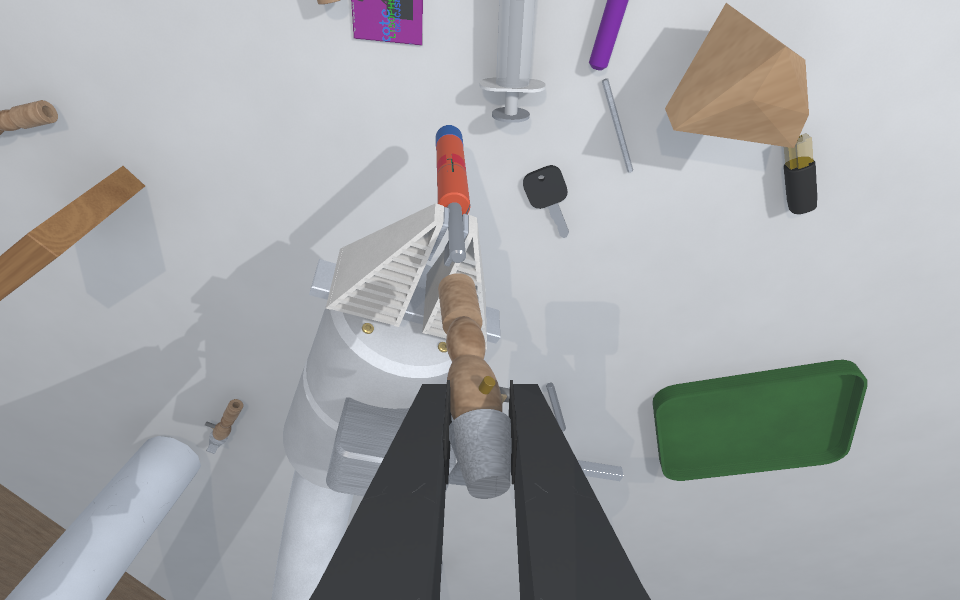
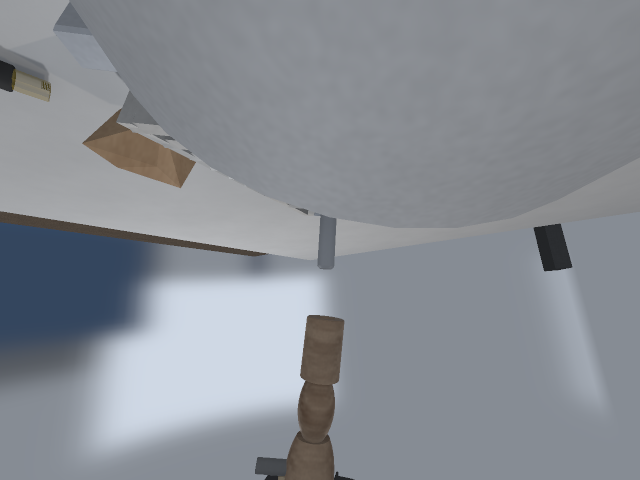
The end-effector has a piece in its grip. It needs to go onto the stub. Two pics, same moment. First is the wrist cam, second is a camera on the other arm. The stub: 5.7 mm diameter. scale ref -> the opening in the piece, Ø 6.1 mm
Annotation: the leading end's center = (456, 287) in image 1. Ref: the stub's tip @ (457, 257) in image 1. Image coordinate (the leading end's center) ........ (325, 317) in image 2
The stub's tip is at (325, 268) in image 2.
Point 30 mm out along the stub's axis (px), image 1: (462, 316)
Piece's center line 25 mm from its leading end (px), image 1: (465, 341)
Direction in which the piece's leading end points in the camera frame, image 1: [-0.14, -0.64, 0.76]
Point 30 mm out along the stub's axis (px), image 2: (320, 365)
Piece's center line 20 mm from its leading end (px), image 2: (318, 385)
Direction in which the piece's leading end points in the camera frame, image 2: [0.11, -0.98, 0.18]
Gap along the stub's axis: 0.016 m
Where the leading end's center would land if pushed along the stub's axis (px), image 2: (328, 268)
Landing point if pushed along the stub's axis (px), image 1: (454, 258)

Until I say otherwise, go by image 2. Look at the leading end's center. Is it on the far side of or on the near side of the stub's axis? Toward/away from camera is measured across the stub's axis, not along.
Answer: Near side

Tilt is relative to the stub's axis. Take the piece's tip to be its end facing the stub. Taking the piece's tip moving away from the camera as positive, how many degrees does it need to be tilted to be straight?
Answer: 2°

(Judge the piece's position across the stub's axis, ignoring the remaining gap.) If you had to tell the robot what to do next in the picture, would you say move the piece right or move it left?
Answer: I'd say move it left.

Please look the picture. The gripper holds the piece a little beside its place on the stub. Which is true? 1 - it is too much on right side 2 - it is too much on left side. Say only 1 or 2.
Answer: 1

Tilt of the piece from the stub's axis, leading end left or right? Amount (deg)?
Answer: Right, 3°

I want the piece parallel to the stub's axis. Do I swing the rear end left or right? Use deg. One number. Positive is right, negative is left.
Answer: +3
